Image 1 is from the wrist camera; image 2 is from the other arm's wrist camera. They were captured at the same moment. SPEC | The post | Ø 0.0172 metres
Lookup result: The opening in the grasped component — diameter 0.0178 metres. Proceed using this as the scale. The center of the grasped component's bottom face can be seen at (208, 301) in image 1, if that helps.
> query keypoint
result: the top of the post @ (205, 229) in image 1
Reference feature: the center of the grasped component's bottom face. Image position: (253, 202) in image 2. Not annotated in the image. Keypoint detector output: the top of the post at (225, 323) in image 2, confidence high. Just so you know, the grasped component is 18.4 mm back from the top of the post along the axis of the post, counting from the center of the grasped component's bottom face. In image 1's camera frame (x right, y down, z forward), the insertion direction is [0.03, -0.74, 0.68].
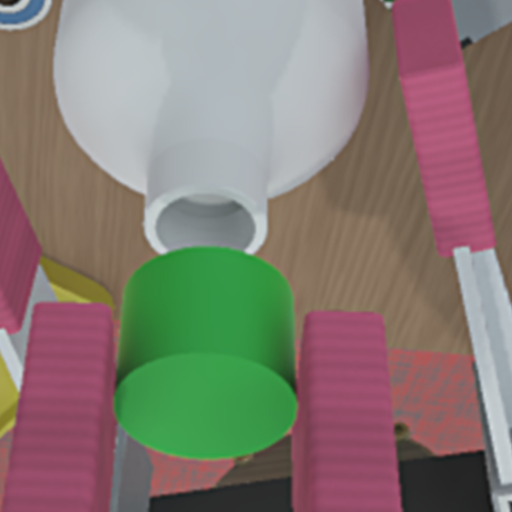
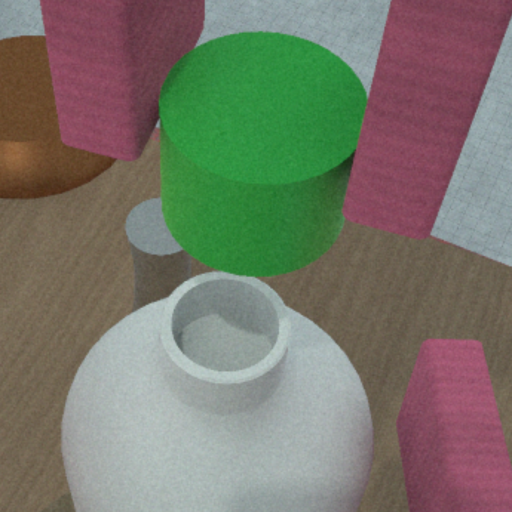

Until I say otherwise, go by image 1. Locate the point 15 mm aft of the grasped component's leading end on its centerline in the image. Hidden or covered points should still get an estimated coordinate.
(205, 399)

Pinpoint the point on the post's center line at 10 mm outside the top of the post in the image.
(203, 283)

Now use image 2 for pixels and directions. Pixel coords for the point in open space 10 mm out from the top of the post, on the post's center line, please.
(228, 281)

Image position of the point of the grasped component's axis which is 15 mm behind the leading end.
(262, 112)

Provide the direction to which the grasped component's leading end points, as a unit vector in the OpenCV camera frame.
[0.00, 0.55, 0.83]

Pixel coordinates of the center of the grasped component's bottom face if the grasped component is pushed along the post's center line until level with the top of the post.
(244, 288)

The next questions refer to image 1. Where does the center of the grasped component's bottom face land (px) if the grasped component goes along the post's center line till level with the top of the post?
(211, 198)

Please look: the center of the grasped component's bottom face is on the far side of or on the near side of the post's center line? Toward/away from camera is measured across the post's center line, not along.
near side

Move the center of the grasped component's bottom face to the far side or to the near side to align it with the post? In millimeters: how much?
far side, 6.2 mm

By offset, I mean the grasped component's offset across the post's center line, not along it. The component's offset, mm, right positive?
0.7 mm

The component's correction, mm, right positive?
-0.7 mm

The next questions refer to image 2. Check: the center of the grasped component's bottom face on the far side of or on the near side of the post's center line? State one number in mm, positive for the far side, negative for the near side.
5.8

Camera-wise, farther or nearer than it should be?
Farther
